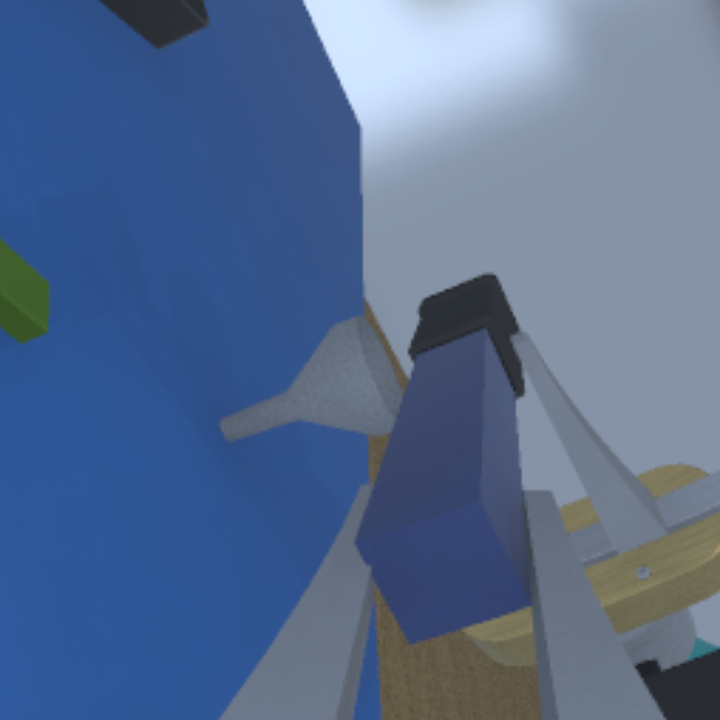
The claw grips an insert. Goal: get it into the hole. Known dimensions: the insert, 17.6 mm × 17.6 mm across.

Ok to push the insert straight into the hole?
Yes. It's lined up and straight, so push it straight in.
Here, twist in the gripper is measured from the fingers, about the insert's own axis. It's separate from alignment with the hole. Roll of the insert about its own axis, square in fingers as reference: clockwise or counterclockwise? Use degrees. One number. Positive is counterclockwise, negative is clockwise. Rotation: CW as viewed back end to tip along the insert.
25
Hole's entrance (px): [466, 371]
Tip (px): [465, 374]
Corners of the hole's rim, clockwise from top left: [416, 352], [487, 323], [516, 390], [446, 418]
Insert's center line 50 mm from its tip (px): [457, 451]
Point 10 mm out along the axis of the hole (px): [465, 383]
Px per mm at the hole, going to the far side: 3.9
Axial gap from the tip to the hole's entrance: 3.3 mm
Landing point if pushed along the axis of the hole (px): [466, 370]
